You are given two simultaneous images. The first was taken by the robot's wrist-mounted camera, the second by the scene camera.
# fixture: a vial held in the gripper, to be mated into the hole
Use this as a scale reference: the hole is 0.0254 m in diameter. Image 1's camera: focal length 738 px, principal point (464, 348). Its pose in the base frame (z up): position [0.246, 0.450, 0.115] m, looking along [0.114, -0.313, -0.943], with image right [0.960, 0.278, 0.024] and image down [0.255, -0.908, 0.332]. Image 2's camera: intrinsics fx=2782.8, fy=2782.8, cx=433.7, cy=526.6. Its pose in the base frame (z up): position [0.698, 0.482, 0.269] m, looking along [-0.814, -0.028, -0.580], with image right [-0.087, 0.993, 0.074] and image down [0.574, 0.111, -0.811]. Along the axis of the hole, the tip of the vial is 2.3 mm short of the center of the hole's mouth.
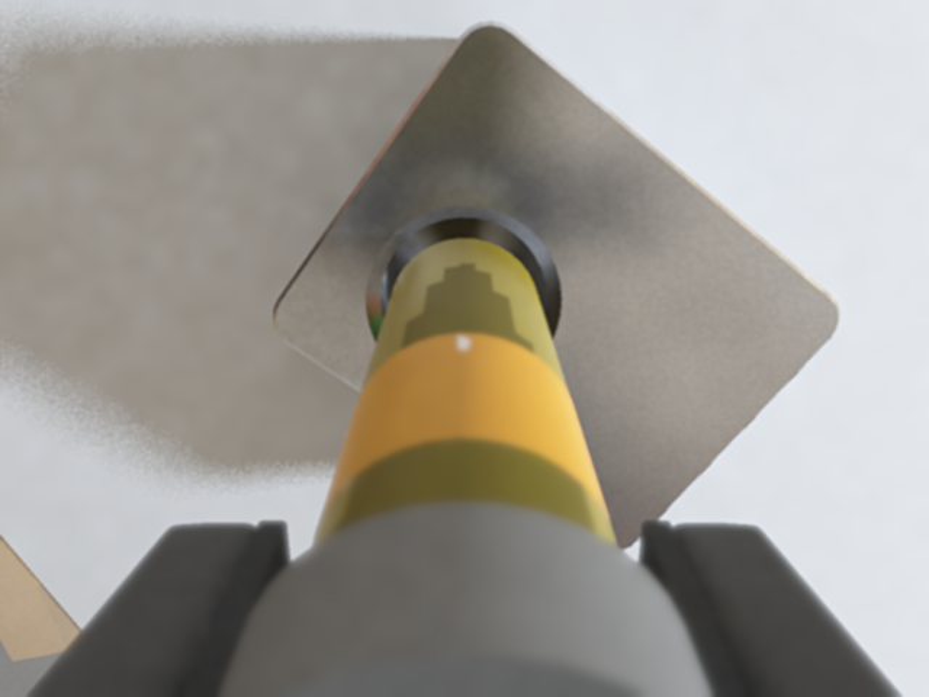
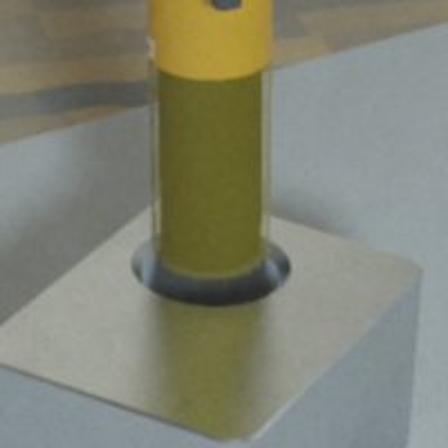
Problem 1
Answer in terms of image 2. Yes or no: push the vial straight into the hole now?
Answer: Yes. It's lined up and straight, so slide it straight in.
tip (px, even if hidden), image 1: (464, 309)
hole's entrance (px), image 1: (464, 304)
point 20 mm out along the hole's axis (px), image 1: (467, 349)
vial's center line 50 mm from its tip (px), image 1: (464, 495)
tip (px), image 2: (211, 254)
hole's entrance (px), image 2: (211, 265)
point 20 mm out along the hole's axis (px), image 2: (214, 168)
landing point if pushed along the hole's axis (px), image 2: (210, 265)
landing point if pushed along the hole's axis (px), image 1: (464, 305)
